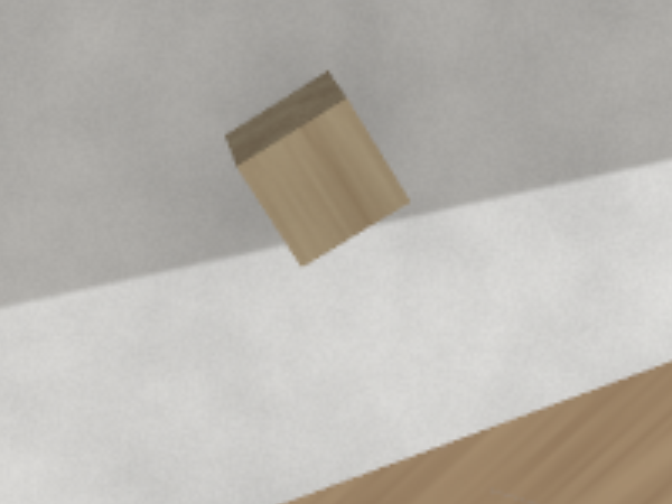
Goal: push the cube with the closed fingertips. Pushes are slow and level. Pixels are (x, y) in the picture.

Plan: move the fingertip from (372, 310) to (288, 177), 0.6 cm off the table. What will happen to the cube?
It slides, and turns clockwise by about 30° (seen from above).
